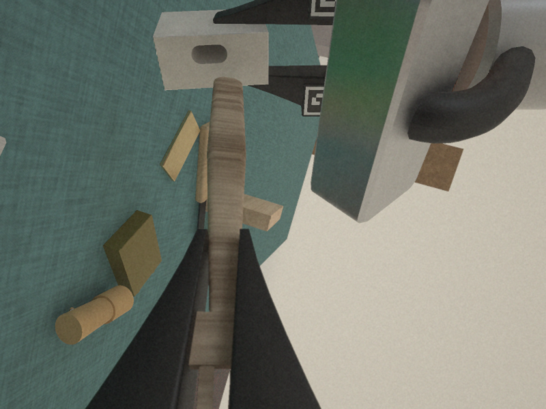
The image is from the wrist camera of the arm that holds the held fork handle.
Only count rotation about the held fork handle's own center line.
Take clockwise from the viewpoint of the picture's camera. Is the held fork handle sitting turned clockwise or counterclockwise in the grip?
Clockwise
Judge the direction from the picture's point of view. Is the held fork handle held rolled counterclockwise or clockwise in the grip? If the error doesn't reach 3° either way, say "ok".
Clockwise
